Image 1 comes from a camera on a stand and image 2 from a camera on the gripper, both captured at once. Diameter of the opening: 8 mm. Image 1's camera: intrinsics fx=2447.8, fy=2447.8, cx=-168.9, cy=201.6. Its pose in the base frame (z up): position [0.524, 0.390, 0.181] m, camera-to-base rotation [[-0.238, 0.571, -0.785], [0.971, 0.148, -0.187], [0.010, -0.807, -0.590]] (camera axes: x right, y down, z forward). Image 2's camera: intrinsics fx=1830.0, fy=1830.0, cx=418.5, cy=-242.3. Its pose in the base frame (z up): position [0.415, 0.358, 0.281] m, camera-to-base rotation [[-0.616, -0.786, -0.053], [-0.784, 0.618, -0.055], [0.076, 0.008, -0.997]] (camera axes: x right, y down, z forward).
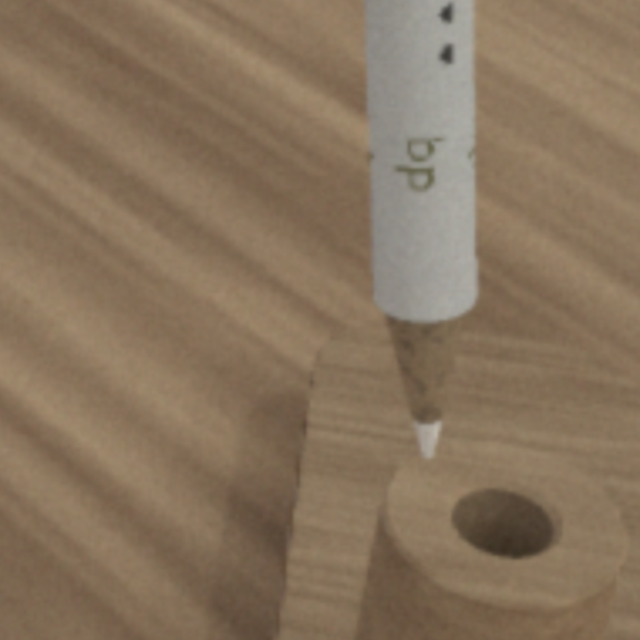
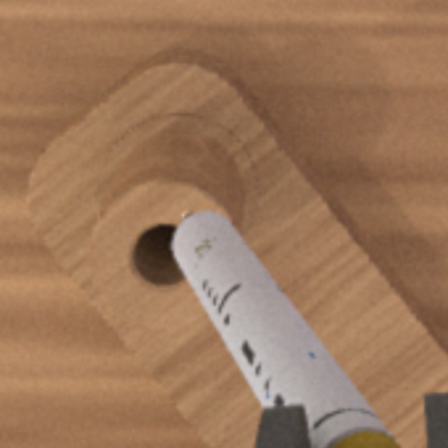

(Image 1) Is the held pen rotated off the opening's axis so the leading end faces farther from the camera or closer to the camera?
closer
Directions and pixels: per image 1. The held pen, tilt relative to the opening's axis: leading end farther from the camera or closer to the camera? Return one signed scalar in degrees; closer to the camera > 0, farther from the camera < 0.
5
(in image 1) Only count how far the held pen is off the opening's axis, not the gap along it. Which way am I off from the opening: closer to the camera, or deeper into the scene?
Closer to the camera.
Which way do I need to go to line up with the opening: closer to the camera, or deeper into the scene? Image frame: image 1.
Deeper into the scene.
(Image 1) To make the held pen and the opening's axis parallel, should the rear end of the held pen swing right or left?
right
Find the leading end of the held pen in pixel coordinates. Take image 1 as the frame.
(427, 455)
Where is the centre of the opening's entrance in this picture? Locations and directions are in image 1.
(503, 517)
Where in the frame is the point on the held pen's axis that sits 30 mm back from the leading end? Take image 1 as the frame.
(420, 104)
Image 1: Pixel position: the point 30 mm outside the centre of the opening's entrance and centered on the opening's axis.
(575, 214)
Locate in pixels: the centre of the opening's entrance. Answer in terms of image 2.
(164, 256)
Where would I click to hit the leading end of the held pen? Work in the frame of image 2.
(185, 214)
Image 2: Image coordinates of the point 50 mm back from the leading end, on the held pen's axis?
(265, 334)
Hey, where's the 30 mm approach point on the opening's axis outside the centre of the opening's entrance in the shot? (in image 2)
(147, 331)
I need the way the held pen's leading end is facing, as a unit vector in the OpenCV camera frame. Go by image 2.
[-0.28, 0.01, 0.96]
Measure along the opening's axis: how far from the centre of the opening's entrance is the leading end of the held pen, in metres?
0.0085 m
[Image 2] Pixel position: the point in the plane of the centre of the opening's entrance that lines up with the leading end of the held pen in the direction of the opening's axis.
(189, 197)
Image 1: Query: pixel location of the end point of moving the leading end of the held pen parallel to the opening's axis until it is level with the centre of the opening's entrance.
(411, 535)
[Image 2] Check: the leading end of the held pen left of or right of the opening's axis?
right
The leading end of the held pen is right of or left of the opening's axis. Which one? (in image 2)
right
